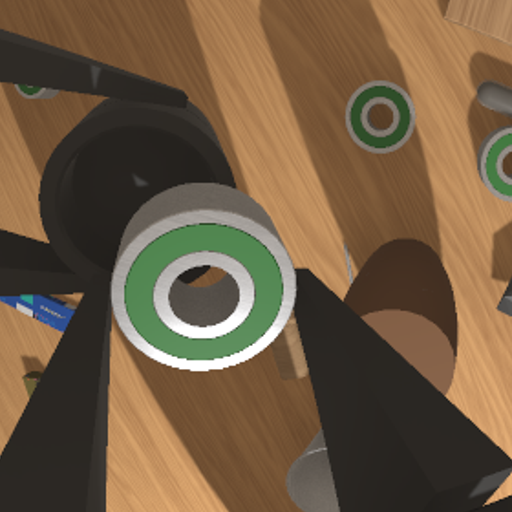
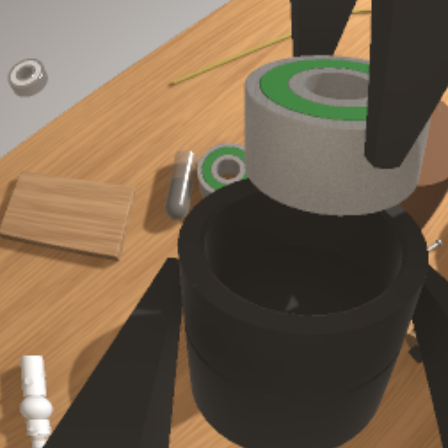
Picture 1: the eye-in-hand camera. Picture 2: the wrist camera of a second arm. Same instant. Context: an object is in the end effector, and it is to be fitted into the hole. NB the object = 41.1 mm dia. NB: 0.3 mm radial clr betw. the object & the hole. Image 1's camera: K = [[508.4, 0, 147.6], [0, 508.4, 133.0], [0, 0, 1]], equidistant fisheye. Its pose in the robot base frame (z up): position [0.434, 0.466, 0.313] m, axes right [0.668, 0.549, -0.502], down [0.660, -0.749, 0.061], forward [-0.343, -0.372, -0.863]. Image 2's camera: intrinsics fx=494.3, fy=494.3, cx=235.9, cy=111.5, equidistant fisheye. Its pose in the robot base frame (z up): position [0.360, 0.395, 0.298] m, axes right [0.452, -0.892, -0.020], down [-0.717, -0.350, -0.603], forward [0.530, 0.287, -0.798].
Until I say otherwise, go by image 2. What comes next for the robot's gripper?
Shift the object 4 mm left and 19 mm toward the camera. Then guide it straight in.
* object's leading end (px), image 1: (200,260)
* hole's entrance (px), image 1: (137,208)
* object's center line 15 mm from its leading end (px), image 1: (203,288)
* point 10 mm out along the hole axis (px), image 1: (134,221)
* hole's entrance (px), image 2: (304,238)
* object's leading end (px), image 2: (332,162)
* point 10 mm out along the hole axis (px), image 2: (308,198)
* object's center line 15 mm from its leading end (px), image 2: (338,103)
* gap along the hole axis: 8 mm
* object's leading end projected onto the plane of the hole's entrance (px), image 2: (329,189)
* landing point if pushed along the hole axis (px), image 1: (199,247)
